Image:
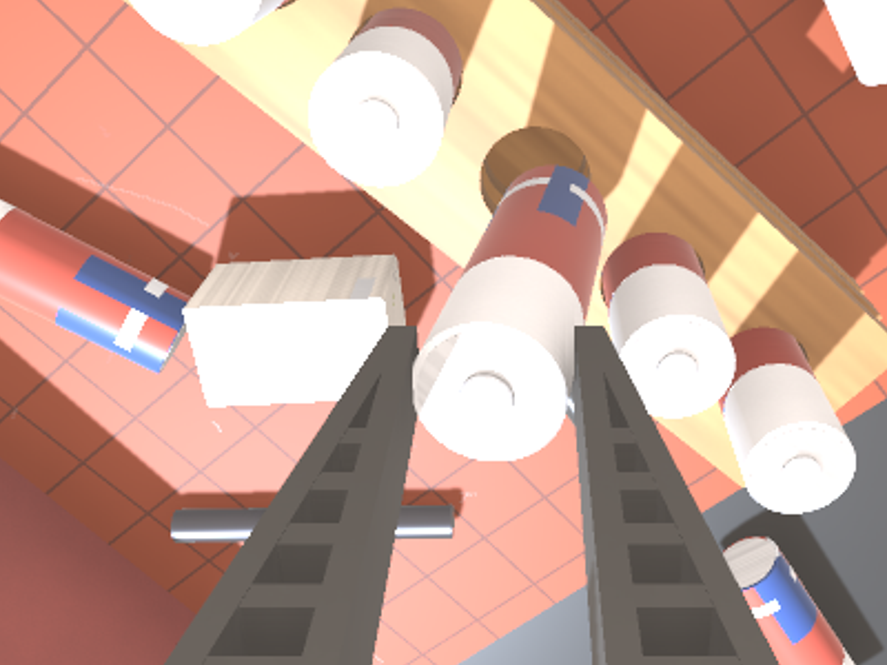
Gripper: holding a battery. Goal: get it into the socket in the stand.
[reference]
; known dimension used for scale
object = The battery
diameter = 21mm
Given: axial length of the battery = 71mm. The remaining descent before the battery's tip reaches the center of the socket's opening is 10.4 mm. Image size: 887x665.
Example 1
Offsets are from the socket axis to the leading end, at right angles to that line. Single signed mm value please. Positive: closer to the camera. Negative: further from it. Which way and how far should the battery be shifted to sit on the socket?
3.9

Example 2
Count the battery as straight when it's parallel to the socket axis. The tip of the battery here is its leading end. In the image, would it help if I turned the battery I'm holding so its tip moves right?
No

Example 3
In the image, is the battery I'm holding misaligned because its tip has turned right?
Yes
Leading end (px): (553, 217)
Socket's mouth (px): (535, 182)
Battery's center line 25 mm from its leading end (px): (535, 266)
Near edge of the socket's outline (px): (532, 126)
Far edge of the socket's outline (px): (537, 234)
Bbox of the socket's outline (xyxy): [479, 126, 590, 234]
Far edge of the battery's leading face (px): (554, 268)
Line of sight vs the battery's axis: 21°
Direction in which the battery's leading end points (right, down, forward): [0.14, -0.48, 0.86]
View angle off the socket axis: 18°
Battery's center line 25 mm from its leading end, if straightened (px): (556, 267)
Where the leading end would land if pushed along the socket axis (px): (552, 200)
